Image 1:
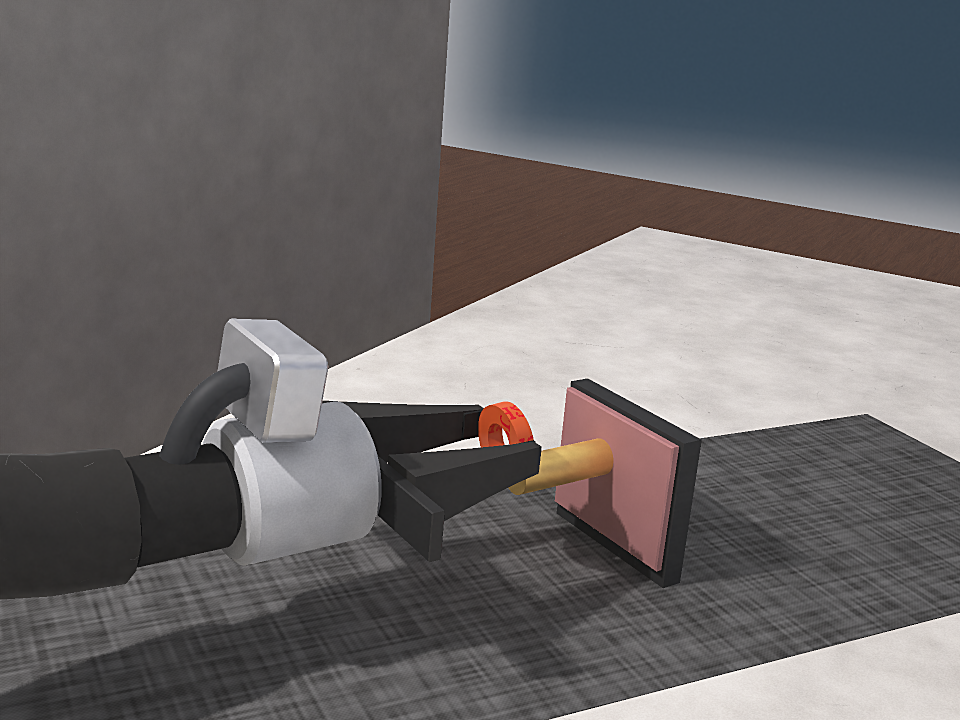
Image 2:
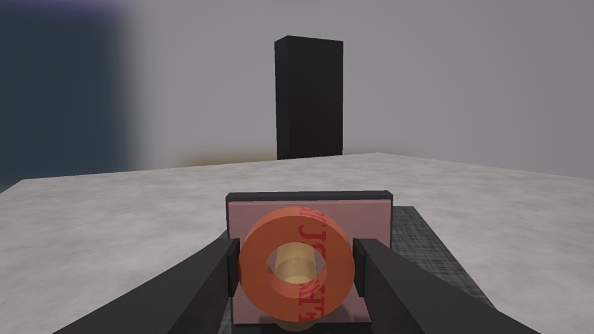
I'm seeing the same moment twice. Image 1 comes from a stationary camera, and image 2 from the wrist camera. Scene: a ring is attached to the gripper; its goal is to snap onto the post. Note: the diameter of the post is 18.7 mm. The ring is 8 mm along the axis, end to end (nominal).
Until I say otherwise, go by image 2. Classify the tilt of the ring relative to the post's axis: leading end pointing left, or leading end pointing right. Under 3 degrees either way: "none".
none
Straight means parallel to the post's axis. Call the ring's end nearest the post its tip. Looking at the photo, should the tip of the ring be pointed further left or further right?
It should be pointed further left.
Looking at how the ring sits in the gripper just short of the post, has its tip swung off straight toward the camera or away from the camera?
Its tip has swung 4.9° toward the camera.
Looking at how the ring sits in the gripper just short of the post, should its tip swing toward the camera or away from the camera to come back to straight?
Its tip should swing 4.9° away from the camera.
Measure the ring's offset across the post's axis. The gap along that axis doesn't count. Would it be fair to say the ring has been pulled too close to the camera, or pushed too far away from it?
pulled
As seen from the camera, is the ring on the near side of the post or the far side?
near
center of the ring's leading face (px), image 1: [513, 439]
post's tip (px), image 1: [514, 476]
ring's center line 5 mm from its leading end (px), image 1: [504, 441]
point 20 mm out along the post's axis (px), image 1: [480, 483]
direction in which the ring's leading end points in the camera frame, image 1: [0.85, -0.20, 0.48]
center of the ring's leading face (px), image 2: [296, 258]
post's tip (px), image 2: [295, 307]
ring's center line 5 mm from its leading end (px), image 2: [296, 265]
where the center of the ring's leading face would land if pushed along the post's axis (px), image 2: [296, 254]
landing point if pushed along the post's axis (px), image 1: [519, 438]
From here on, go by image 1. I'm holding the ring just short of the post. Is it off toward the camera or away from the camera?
It's off toward the camera.
